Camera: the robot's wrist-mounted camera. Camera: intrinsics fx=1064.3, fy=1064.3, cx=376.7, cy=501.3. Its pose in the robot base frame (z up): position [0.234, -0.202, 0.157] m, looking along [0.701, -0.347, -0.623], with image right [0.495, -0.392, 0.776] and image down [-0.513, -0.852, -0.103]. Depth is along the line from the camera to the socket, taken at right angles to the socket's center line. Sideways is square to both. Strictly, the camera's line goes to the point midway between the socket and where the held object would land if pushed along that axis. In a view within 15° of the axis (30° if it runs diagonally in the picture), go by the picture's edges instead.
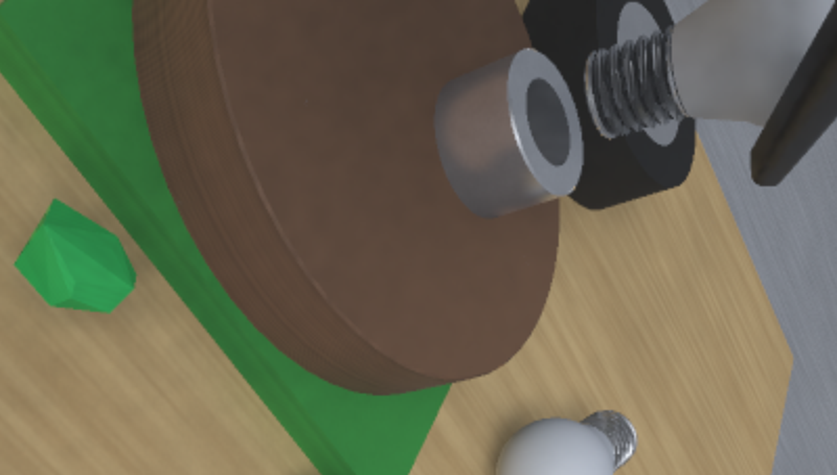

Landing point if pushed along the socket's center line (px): [533, 121]
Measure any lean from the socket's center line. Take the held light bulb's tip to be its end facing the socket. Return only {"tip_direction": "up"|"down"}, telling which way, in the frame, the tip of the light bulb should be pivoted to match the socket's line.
{"tip_direction": "down"}
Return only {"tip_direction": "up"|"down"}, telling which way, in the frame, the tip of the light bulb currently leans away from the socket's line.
{"tip_direction": "up"}
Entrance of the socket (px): [548, 122]
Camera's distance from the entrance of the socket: 19.5 cm
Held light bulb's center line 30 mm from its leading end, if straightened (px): [792, 24]
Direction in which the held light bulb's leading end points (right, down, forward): [-0.82, 0.06, 0.57]
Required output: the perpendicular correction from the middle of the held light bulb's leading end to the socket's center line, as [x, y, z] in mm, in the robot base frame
[5.1, -1.6, 0.0]
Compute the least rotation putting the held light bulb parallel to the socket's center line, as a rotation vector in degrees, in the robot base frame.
[-4, -2, 0]
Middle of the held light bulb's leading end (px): [600, 96]
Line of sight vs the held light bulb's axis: 70°
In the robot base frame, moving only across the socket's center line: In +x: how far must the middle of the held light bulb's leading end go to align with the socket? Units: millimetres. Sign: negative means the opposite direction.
5.1
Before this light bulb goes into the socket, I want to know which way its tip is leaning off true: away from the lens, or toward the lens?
Toward the lens
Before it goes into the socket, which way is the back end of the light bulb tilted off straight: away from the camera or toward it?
The back end is tilted 3° away from the camera.
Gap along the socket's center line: 12.3 mm
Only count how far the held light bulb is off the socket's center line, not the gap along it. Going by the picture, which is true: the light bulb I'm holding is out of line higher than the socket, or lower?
higher
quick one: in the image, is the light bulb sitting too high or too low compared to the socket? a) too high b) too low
a
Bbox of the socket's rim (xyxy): [525, 78, 570, 166]
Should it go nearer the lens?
No
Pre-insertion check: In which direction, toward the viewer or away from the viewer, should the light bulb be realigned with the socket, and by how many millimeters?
Away from the viewer, 5.3 mm
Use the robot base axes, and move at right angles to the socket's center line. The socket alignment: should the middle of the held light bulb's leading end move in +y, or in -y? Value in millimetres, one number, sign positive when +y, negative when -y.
-1.6
